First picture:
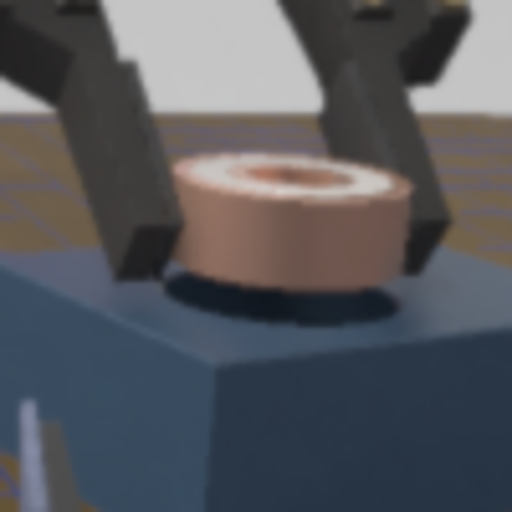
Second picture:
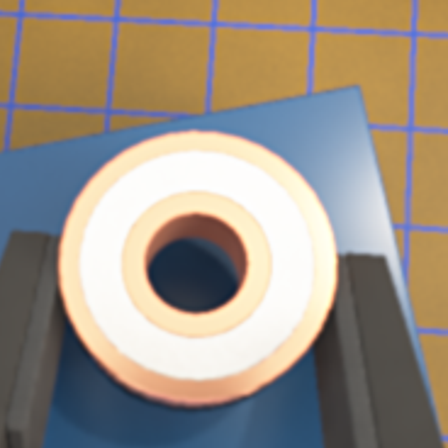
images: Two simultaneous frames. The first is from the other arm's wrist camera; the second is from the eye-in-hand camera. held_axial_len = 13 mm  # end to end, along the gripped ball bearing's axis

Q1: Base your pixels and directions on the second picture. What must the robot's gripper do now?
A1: It's lined up and straight, so push it straight in.
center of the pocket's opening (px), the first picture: [280, 294]
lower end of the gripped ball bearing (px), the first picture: [283, 260]
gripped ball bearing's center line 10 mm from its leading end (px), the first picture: [289, 195]
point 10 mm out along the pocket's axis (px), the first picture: [286, 230]
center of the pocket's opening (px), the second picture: [189, 289]
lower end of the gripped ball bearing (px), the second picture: [191, 282]
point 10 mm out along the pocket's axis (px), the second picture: [192, 275]
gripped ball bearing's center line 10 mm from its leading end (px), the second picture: [194, 268]
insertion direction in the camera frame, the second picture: [0.06, 0.15, 0.99]
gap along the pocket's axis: 5 mm
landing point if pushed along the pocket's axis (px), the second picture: [189, 289]
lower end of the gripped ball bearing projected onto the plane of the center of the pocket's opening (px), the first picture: [279, 294]
